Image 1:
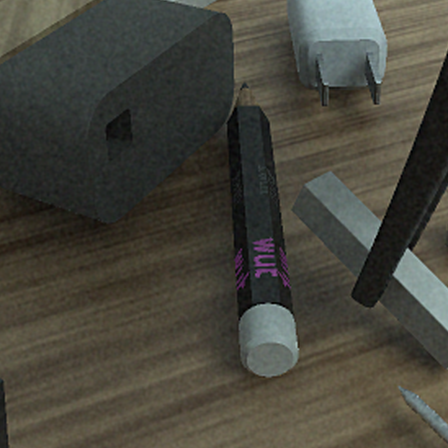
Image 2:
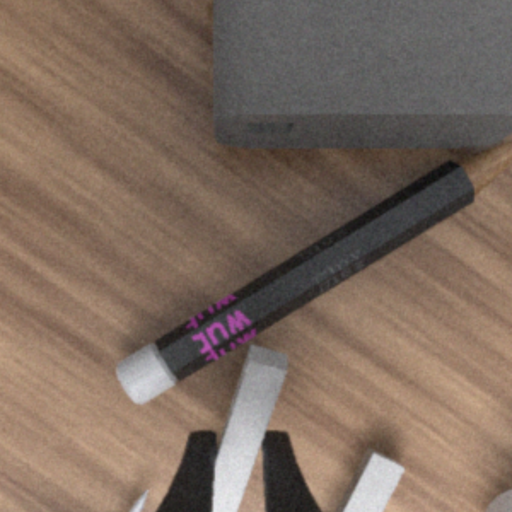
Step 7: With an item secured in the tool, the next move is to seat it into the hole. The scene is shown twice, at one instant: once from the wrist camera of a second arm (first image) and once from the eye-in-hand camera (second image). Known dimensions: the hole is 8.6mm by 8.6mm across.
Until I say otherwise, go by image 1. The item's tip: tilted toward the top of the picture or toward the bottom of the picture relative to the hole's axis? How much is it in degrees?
28° up

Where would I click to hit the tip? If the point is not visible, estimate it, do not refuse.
[310, 190]

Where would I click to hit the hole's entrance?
[119, 134]

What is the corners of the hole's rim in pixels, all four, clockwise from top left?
[105, 125], [129, 106], [133, 143], [109, 162]

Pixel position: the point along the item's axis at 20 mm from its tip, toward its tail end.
[384, 265]

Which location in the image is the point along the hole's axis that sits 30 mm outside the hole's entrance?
[248, 172]

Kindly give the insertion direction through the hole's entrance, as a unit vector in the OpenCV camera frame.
[-0.88, -0.28, 0.38]

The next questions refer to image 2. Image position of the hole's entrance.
[269, 127]

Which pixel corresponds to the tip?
[268, 357]

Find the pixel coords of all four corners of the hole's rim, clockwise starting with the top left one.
[246, 122], [293, 122], [290, 132], [246, 132]

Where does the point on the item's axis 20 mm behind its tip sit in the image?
[239, 443]

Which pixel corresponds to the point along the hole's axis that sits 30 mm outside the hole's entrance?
[268, 288]

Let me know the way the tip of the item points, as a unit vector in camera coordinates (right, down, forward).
[0.28, -0.86, -0.43]

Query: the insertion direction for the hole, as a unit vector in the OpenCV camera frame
[0.00, -1.00, -0.07]

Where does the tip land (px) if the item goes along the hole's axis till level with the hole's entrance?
[269, 128]

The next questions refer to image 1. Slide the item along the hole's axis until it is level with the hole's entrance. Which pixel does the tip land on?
[119, 135]
